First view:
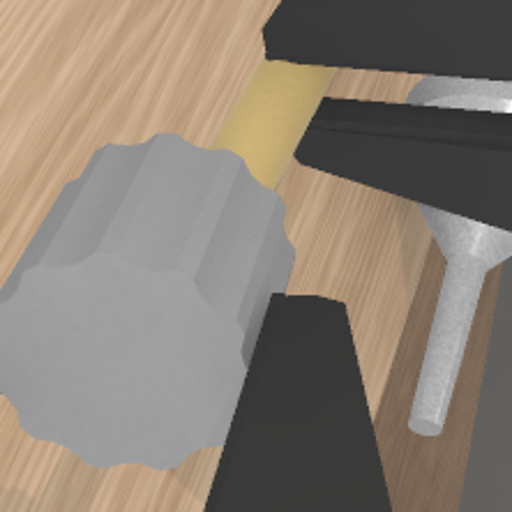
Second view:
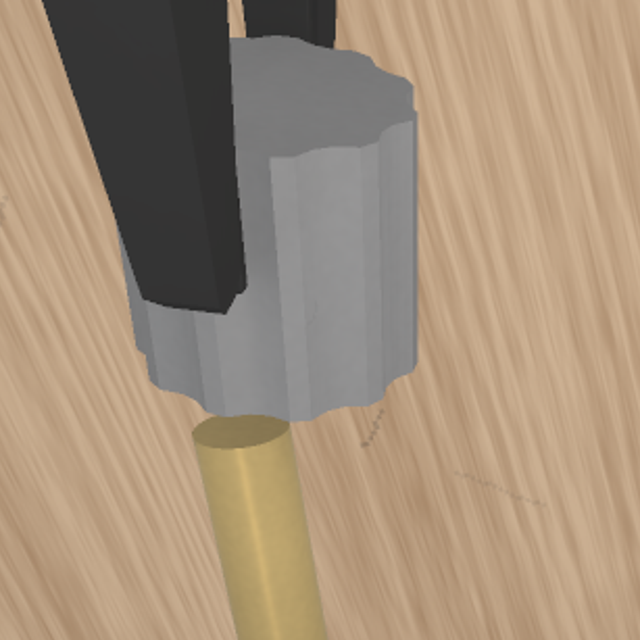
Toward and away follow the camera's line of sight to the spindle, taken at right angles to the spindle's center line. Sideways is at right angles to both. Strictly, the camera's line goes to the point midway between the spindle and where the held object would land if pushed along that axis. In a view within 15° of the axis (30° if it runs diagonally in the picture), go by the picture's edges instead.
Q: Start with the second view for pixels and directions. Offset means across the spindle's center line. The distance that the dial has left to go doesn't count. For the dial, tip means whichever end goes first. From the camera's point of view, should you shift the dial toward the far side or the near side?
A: The far side
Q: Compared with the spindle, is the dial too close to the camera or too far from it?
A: Too close
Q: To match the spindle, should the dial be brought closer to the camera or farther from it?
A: Farther
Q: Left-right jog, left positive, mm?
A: 3.9 mm
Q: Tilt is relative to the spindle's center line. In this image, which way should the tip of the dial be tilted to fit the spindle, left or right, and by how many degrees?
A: Right, 4 degrees
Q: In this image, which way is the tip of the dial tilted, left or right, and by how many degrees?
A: Left, 4 degrees
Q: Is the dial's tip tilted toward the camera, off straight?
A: No.
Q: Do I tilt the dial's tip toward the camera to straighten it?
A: Yes.
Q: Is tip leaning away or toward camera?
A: away
